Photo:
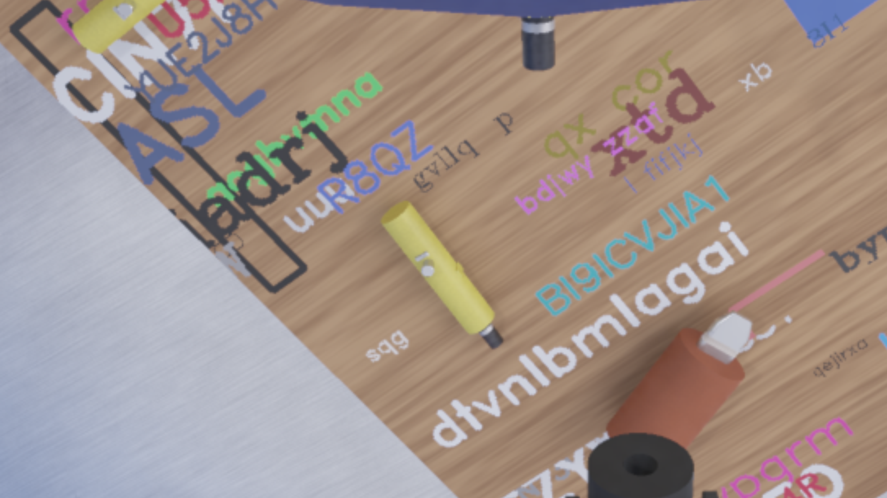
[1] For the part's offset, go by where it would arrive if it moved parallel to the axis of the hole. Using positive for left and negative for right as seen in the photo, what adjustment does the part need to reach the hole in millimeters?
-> -14 mm
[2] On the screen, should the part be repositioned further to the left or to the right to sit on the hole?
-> It should be repositioned further to the right.
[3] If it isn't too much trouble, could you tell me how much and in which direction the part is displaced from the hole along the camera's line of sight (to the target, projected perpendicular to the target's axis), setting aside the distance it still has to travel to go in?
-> 12 mm away from the camera
